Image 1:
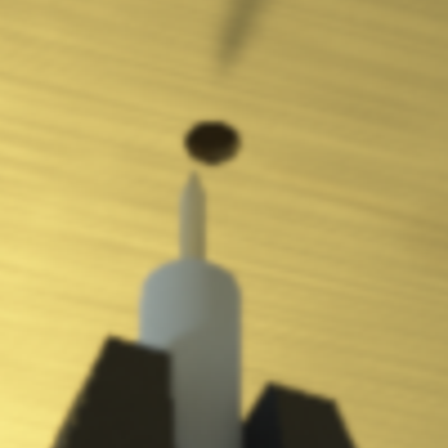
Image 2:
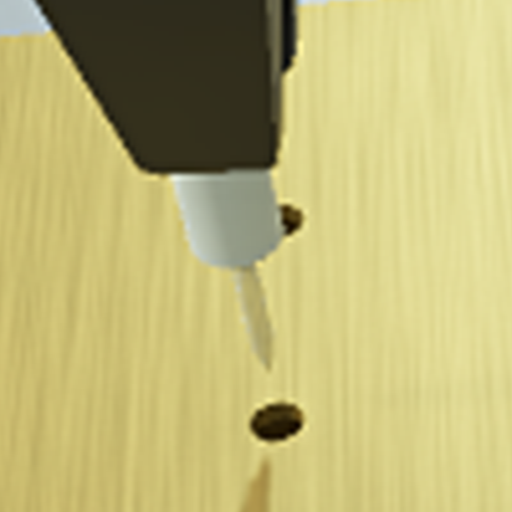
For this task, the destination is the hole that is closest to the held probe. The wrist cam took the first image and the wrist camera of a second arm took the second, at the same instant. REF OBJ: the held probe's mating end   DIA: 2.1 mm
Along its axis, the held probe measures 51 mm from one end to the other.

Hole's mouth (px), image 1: [212, 142]
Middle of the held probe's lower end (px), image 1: [194, 171]
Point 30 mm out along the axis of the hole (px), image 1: [209, 400]
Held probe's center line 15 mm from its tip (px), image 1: [190, 295]
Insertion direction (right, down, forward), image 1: [0.00, -0.69, 0.72]
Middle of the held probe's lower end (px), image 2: [269, 371]
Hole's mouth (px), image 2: [277, 422]
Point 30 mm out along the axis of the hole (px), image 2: [209, 146]
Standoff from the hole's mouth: 4.5 mm
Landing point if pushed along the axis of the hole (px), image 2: [278, 409]
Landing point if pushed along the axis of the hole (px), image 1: [195, 137]
